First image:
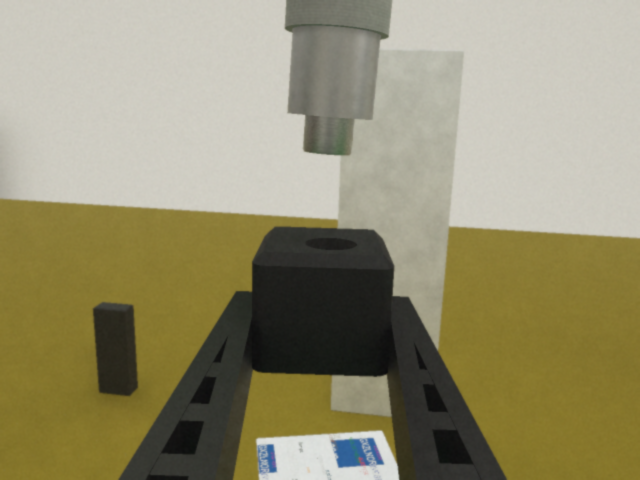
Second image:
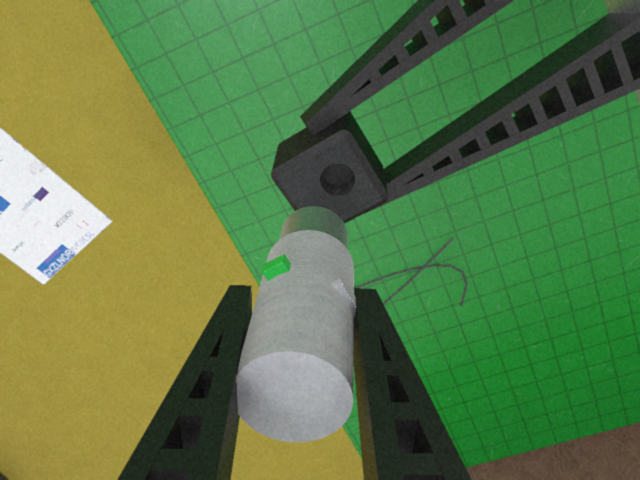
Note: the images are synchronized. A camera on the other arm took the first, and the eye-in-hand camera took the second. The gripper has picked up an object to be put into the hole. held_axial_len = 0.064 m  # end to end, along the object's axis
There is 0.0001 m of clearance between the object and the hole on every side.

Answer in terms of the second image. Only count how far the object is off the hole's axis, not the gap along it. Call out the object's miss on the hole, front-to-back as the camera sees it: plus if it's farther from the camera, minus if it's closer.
+5.2 mm
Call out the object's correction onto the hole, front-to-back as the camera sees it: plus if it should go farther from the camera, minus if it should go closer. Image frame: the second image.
-5.2 mm
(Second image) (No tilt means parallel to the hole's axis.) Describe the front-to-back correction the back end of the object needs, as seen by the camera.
Leaning away from the camera
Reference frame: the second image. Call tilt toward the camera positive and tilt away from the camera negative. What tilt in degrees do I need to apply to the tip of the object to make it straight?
+2.2°
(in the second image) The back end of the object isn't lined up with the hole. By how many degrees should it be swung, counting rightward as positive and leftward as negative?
+1.8°
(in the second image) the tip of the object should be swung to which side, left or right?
left
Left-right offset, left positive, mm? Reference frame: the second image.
5.5 mm
